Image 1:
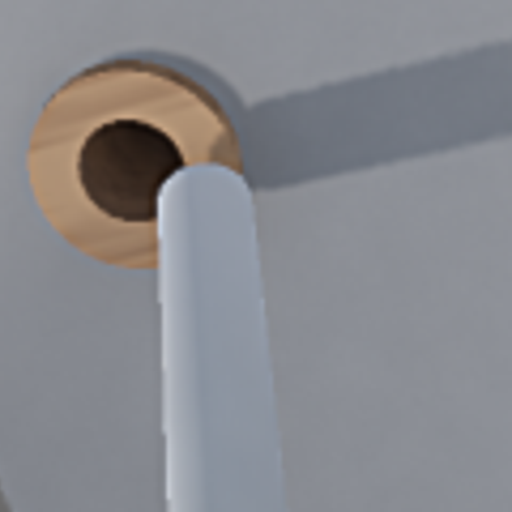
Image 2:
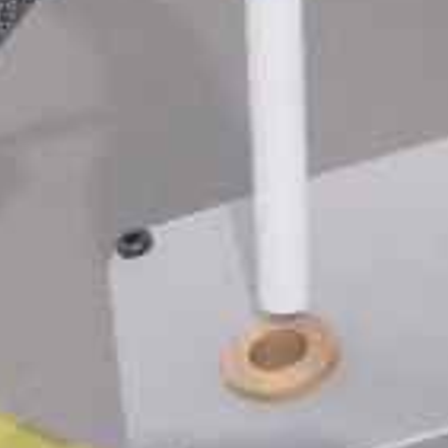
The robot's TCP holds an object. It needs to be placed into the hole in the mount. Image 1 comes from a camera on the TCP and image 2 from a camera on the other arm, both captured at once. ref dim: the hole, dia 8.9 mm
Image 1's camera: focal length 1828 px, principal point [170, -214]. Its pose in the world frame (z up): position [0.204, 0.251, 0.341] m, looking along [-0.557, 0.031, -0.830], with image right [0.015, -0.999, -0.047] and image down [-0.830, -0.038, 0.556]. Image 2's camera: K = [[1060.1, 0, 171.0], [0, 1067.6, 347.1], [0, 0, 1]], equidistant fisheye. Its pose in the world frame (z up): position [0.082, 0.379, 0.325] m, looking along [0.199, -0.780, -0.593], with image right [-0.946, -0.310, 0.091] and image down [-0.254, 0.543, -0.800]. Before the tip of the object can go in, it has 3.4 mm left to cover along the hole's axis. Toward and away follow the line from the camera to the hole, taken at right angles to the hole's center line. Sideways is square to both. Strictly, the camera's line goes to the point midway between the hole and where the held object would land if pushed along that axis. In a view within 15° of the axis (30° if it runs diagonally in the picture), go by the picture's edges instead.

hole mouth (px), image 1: [131, 171]
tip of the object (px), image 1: [205, 203]
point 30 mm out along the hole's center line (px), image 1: [33, 374]
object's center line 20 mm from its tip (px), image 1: [218, 381]
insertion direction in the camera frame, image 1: [0.19, -0.23, 0.95]
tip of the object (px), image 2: [283, 301]
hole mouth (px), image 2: [277, 349]
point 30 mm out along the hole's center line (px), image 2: [224, 170]
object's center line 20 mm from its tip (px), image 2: [279, 170]
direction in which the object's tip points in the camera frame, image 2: [0.07, 0.87, 0.49]
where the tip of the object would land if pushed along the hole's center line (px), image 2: [288, 320]
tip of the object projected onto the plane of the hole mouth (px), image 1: [212, 184]

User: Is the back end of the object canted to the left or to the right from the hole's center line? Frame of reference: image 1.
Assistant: right

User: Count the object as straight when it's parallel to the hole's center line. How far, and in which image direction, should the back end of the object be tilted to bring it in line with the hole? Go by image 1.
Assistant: 15° to the left

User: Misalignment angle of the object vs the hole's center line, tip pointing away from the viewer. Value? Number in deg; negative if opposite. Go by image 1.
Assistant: -4

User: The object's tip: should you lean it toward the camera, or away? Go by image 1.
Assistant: away

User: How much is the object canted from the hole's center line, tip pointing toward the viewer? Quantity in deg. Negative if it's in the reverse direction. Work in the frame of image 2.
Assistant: 9

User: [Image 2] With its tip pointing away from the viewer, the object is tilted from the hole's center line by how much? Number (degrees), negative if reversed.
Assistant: -9
